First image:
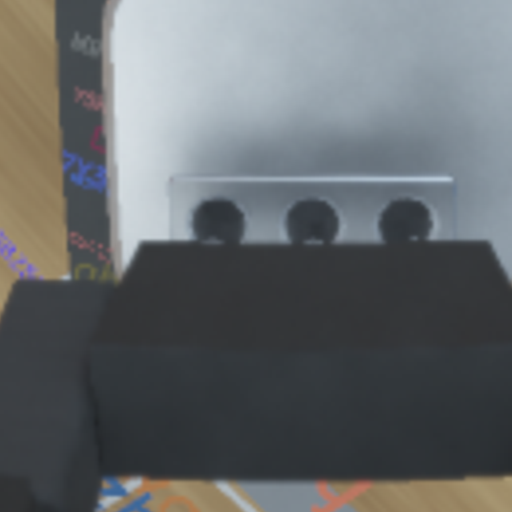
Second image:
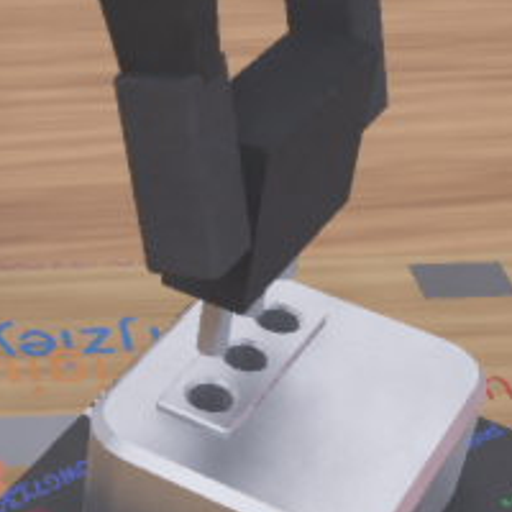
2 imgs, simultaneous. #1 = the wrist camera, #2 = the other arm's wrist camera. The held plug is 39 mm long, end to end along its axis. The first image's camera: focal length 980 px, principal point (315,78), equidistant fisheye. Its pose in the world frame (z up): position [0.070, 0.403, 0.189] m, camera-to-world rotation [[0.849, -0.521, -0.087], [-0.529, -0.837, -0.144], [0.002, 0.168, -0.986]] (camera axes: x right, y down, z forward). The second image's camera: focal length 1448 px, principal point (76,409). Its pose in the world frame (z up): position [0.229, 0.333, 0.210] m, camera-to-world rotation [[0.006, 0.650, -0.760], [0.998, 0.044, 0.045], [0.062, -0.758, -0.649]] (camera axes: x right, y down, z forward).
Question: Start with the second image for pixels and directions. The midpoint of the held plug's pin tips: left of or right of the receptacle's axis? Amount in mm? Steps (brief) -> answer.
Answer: Leading end at (247,308), receptacle at (246,354)
Gap along the axis ≈ 8.9 mm
Pushed straight in, it lands at (239,353)
Its miss has a component of 6.4 px left
Scale that way ≈ 6.35 px/mm
Offset = 6.4 / 6.35 = 1.0 mm
=> 1.0 mm left
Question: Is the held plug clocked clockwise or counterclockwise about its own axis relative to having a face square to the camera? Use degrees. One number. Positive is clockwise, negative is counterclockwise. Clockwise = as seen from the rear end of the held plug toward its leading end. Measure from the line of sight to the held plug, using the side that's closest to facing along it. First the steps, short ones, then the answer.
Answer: Across its leading end, its midline runs from (235,303) to (260,313)
Square to the camera, that would run from (233,306) to (261,310)
So it's rolled about 21° clockwise
=> +21
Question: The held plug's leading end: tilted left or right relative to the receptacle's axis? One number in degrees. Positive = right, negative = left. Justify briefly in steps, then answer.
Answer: Leading end at (247,308)
30 mm back along its center line: (276,137)
If it were straight, that would be at (277,137)
The difference has a component of 1.0 px left
At about 7.13 px/mm, that's 1.0 / 7.13 = 0.1 mm
Its rear end leans asin(0.1 / 30) = 0° that way
=> 0
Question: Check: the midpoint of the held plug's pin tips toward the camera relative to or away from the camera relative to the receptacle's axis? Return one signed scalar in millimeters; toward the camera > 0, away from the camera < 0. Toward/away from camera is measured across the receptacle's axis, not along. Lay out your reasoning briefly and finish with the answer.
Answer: The second image: leading end at (247,308), receptacle at (246,354)
The first image: leading end at (313,258), receptacle at (312,226)
Let g be the gap along the axis, d the offset away from the second image's camera, and s the offset to the right in the second image
s ≈ -1.0 mm
In the second image it looks 7.1 mm out along the axis: 0.79 g + 0.61 d = 7.1
In the first image it looks 0.2 mm across the axis (right is positive): -0.94 d - 0.35 s = 0.2
Solving: g = 8.9 mm, d = 0.2 mm
=> -0.2
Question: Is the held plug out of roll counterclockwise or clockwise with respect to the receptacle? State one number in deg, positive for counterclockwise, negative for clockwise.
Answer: 0
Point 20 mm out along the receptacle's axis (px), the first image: (311,284)
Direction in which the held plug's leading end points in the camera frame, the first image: [0.00, -0.17, 0.99]
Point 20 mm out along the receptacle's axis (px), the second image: (264,249)
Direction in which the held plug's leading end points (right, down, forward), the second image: [-0.06, 0.76, 0.65]
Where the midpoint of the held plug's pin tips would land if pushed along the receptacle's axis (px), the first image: (313,234)
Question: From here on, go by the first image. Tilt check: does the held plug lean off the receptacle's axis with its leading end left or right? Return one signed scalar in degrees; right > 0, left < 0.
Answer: 0
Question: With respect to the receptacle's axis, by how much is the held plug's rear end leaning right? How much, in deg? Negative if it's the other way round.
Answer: 0
